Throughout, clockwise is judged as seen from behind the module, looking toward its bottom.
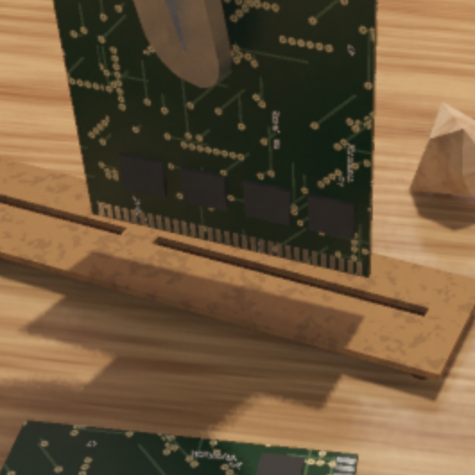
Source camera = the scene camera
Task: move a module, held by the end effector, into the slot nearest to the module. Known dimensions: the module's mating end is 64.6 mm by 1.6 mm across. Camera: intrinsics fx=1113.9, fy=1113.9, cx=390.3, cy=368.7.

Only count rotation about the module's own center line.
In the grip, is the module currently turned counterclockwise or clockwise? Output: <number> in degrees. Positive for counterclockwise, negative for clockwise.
18
